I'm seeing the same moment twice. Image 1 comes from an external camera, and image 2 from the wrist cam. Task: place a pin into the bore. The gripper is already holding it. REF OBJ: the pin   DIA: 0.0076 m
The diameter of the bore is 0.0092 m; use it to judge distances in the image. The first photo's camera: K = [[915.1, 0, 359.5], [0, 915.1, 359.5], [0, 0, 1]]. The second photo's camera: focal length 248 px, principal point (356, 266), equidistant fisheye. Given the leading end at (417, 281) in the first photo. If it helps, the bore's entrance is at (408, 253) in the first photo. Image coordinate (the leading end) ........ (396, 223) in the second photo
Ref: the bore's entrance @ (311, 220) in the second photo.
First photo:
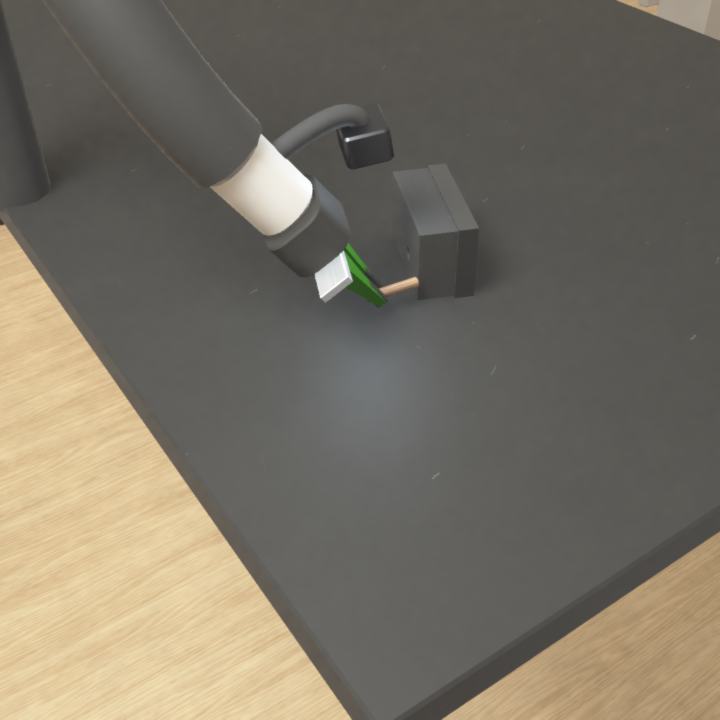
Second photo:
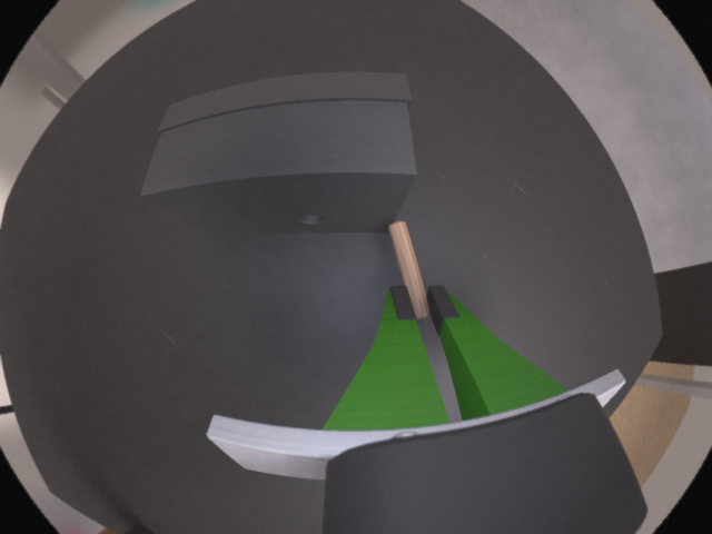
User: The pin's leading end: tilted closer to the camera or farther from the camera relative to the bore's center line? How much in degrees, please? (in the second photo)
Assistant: closer, 2°

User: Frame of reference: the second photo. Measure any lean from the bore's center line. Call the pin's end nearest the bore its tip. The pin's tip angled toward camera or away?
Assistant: toward

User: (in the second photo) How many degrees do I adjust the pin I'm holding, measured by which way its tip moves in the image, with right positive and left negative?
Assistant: 14°

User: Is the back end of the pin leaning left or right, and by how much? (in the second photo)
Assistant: Right, 14°

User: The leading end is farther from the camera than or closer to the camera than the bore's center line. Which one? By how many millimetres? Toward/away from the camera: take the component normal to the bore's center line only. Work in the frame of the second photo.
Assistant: farther, 1.3 mm
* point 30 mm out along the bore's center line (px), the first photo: (369, 258)
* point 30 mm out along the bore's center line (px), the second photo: (308, 293)
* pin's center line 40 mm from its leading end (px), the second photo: (421, 317)
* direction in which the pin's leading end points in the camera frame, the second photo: [-0.25, -0.96, 0.11]
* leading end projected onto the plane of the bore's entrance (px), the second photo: (396, 221)
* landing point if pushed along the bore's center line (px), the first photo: (418, 281)
